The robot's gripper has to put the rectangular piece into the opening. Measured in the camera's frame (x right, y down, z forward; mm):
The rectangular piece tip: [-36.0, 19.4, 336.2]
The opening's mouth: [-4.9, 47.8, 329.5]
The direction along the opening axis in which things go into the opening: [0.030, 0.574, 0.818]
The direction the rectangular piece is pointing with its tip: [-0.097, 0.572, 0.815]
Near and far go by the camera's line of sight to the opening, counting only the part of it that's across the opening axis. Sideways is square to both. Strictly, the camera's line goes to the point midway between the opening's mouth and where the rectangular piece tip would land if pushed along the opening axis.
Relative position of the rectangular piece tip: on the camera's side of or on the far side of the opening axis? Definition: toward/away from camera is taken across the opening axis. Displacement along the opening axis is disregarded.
far side
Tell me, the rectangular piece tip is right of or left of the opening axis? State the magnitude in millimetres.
25.6 mm left
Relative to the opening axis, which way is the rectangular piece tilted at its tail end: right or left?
right
